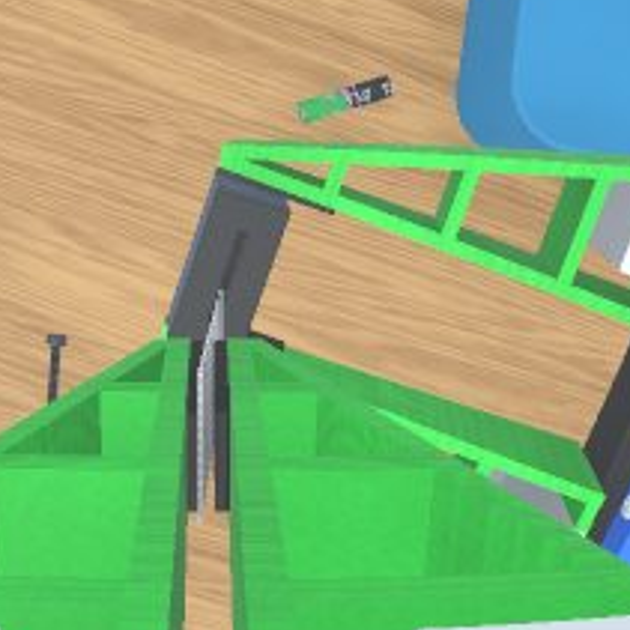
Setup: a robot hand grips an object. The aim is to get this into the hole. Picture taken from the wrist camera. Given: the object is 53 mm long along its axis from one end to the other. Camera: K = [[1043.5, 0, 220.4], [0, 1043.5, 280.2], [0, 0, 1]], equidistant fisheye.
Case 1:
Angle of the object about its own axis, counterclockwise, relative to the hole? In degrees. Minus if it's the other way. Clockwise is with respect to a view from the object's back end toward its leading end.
18

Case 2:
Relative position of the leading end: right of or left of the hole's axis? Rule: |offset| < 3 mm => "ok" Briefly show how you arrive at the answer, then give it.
Leading end at (220, 344), hole at (227, 277)
Gap along the axis ≈ 37.0 mm
Pushed straight in, it lands at (218, 280)
Its miss has a component of 9.5 px left
Scale that way ≈ 5.34 px/mm
Offset = 9.5 / 5.34 = 1.8 mm
Answer: ok

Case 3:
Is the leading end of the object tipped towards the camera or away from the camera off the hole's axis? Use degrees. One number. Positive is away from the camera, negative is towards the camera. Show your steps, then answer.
Leading end at (220, 344)
50 mm back along its center line: (201, 439)
If it were straight, that would be at (225, 492)
The difference has a component of 52.3 px towards the camera
At about 8.37 px/mm, that's 52.3 / 8.37 = 6.2 mm
Its back end leans asin(6.2 / 50) = 7° that way, so its leading end points away from the camera
Answer: 7

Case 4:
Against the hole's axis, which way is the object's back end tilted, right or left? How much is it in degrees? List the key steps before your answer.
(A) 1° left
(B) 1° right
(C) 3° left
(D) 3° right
Leading end at (220, 344)
50 mm back along its center line: (201, 439)
If it were straight, that would be at (225, 492)
The difference has a component of 20.5 px left
At about 9.32 px/mm, that's 20.5 / 9.32 = 2.2 mm
Its back end leans asin(2.2 / 50) = 3° that way, so its leading end points right
Answer: C

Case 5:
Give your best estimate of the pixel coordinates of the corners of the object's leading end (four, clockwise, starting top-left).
(219, 291), (222, 291), (221, 396), (218, 396)

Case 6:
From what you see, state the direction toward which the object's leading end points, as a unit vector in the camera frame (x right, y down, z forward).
[0.04, -0.14, 0.99]

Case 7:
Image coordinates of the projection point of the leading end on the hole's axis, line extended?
(231, 341)
